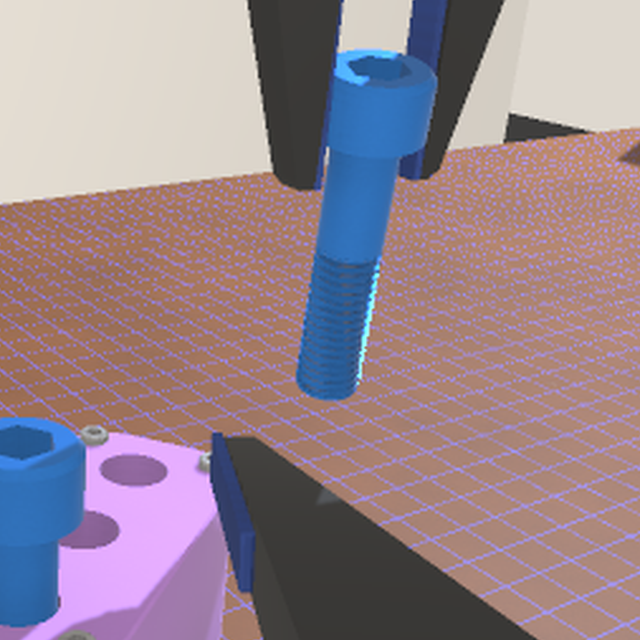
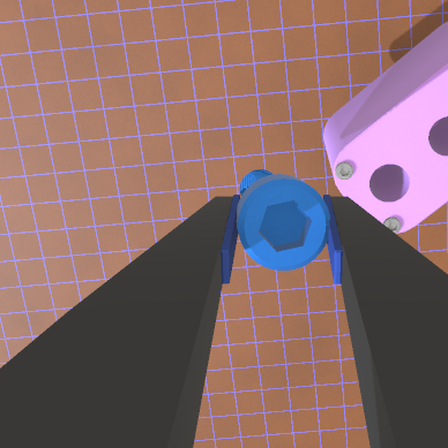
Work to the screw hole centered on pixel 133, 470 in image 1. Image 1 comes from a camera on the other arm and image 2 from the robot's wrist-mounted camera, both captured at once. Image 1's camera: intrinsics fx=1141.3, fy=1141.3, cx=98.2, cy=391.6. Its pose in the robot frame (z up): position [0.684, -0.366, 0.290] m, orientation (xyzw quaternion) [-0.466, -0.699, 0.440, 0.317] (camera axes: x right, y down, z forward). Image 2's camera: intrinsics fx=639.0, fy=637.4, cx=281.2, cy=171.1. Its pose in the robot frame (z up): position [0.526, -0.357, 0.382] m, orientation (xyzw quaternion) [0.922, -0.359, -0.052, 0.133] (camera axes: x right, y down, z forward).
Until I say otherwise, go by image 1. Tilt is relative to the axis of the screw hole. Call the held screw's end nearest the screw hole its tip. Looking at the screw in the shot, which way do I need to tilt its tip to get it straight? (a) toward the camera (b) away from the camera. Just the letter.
a
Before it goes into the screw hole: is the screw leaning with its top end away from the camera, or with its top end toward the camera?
toward
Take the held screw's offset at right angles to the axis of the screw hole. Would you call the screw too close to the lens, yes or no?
No
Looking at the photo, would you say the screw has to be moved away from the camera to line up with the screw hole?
No
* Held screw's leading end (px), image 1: (326, 383)
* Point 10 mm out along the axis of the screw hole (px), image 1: (136, 420)
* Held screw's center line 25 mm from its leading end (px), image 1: (345, 270)
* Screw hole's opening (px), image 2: (389, 183)
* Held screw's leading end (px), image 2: (259, 189)
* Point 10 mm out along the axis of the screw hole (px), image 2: (394, 193)
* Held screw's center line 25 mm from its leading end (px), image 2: (267, 200)
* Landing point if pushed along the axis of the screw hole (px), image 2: (260, 177)
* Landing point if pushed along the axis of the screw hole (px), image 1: (319, 436)
